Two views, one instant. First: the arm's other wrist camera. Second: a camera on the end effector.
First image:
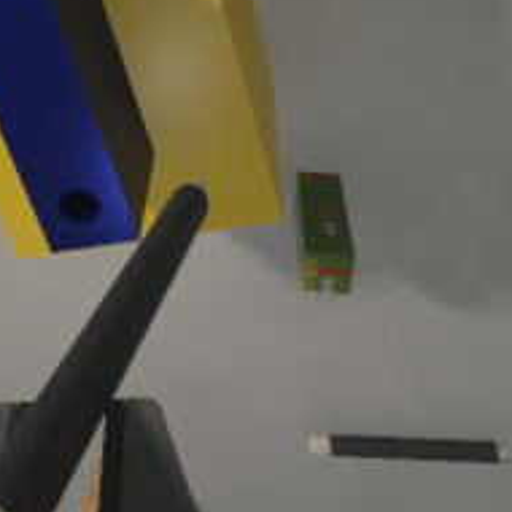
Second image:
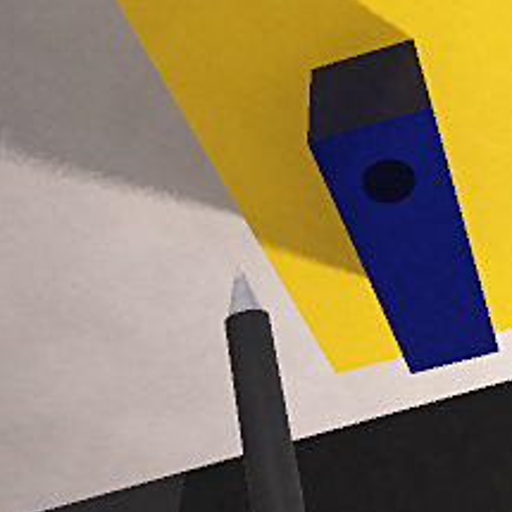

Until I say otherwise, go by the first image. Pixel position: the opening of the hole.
[79, 206]
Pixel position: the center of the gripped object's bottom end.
[203, 181]
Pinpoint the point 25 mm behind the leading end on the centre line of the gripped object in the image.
[171, 235]
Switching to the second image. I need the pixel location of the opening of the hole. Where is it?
[388, 181]
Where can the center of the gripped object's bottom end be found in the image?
[238, 266]
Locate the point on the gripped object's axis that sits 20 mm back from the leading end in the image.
[254, 363]
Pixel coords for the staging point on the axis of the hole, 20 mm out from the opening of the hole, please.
[398, 252]
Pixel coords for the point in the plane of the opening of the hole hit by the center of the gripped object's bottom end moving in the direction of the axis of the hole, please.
[241, 249]
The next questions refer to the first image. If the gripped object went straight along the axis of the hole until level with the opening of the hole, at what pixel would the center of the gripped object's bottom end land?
[204, 165]
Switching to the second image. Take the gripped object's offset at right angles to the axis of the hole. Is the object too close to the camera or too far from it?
Too far
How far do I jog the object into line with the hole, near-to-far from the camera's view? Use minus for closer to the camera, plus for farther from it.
-17.9 mm
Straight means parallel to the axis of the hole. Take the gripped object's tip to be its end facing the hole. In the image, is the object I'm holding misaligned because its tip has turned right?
No
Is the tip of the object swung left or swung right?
It's swung left.
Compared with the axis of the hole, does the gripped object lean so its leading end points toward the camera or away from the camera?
Toward
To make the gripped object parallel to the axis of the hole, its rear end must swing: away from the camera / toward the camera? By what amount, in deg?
19 degrees toward
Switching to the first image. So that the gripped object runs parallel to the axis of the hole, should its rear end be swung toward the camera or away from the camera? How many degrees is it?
18 degrees away
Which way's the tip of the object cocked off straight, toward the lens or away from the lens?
Away
